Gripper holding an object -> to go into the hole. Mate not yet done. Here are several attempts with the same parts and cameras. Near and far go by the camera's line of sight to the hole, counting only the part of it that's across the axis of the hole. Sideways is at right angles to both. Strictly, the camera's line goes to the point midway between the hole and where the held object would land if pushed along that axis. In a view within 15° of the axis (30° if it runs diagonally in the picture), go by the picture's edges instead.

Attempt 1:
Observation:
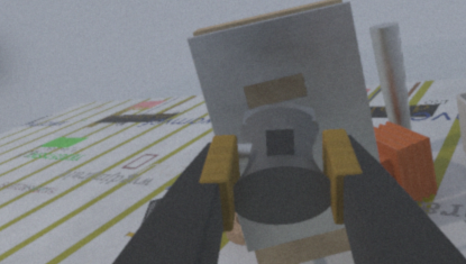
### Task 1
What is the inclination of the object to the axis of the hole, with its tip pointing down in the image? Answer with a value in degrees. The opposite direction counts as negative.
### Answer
-6

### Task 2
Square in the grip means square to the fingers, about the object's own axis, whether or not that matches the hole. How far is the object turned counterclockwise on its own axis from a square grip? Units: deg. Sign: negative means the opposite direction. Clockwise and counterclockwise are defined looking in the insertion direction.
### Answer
0

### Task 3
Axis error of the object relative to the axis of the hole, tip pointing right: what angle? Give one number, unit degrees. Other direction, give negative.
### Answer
2

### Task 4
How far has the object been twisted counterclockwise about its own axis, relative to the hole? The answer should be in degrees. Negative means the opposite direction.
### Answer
-10

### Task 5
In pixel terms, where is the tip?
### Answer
(278, 108)

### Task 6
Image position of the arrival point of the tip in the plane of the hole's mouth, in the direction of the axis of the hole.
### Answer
(276, 95)

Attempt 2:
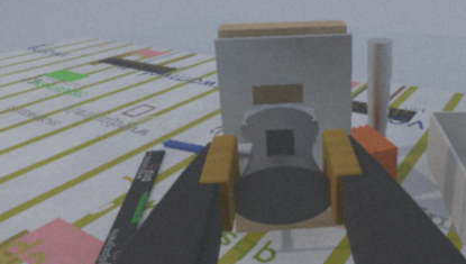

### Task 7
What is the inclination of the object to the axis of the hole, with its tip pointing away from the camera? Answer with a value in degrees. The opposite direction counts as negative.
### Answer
0

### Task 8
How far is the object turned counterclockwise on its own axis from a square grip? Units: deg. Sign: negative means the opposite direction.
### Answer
0

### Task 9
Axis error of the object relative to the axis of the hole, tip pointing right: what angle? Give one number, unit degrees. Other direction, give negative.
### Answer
0

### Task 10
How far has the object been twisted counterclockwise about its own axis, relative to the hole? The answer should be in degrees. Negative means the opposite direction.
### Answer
0

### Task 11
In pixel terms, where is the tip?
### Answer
(278, 108)

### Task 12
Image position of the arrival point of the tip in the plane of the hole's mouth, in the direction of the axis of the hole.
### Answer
(277, 68)

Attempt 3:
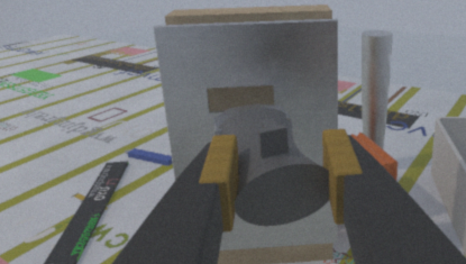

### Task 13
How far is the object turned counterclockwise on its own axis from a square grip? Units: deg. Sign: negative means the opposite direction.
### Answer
2

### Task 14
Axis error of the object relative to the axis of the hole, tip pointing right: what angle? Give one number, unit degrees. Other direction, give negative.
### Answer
-14

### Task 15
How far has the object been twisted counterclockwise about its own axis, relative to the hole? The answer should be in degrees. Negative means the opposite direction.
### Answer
2

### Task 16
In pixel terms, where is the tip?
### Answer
(243, 110)

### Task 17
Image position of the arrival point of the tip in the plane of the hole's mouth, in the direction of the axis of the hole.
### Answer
(244, 102)

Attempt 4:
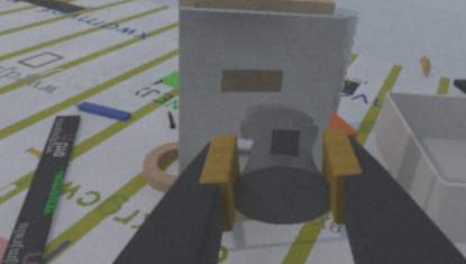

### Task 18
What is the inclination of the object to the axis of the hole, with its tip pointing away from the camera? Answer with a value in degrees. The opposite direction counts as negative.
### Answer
11

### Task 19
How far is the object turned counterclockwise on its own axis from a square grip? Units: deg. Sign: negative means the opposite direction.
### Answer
-7

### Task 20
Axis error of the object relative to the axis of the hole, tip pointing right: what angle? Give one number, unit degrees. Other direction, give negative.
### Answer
7

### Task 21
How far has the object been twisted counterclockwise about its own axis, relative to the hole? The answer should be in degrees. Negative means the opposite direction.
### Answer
0

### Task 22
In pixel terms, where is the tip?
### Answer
(278, 108)

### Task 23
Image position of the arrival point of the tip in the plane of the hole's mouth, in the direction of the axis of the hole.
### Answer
(268, 81)

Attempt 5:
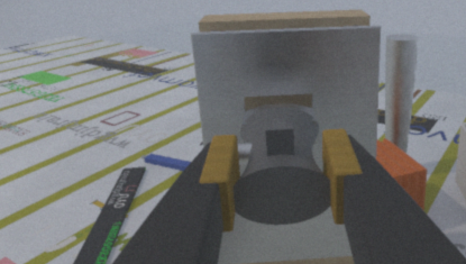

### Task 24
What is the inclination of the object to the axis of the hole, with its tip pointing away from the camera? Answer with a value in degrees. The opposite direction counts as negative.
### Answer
0

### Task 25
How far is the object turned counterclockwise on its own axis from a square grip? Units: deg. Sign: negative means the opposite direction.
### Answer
0

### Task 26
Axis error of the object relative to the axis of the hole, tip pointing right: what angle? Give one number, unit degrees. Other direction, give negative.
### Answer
0

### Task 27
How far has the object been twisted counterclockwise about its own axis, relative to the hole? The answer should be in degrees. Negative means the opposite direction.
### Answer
0

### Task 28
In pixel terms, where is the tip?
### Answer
(278, 108)

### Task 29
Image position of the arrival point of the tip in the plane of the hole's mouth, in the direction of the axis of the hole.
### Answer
(278, 108)

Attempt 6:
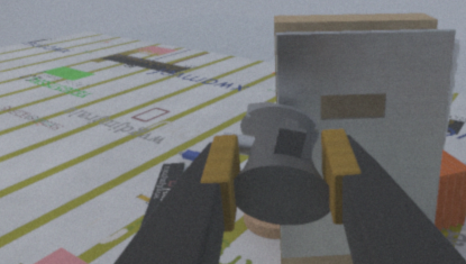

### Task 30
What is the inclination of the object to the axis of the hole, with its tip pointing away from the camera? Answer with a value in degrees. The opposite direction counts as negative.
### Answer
0

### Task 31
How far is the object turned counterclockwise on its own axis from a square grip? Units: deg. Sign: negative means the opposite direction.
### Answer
-14

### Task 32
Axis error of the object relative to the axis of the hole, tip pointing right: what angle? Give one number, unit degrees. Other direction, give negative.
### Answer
0

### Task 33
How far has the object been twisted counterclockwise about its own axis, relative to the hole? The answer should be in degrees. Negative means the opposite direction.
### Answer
-13

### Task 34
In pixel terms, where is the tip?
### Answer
(278, 108)

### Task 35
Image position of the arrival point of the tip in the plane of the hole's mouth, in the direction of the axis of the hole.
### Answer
(278, 104)

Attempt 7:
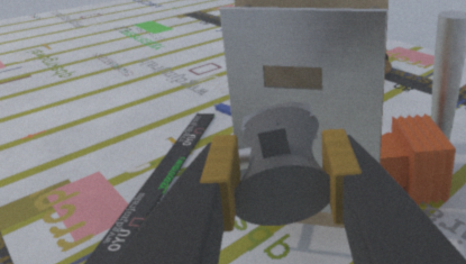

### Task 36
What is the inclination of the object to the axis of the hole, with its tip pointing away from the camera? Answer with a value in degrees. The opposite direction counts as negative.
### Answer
12

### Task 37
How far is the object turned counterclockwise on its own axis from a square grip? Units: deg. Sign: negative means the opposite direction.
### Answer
9

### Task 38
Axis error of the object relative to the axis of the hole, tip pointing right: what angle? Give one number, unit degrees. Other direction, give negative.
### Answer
-11

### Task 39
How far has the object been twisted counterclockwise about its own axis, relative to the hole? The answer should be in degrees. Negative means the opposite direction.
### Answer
9

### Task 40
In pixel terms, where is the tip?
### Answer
(278, 108)

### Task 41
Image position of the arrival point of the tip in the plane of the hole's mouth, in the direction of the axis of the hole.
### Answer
(292, 82)
